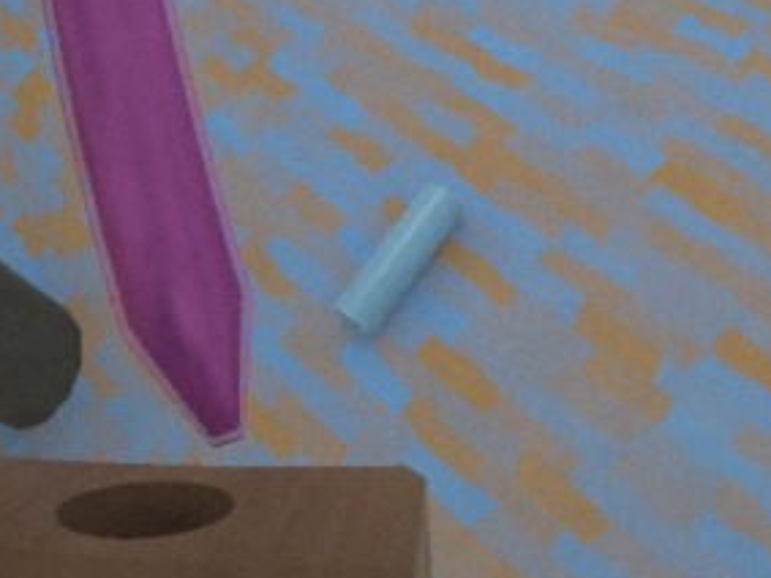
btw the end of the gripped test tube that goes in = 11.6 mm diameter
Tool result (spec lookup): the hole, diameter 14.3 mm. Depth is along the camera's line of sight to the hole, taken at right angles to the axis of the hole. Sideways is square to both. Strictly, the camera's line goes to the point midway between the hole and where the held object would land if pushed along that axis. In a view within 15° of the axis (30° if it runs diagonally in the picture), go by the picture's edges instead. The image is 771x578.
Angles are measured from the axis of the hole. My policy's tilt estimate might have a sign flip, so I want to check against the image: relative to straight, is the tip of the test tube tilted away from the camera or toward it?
The tip is tilted toward the camera.
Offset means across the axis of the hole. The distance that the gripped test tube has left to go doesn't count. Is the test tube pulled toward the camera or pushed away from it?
pushed
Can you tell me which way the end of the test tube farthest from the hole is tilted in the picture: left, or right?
Left
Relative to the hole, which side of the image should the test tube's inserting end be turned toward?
Left
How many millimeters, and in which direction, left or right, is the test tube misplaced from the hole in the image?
7.2 mm, right
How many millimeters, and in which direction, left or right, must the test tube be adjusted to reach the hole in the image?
7.2 mm, left
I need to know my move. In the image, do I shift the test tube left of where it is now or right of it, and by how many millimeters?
Left of it, 7.2 mm
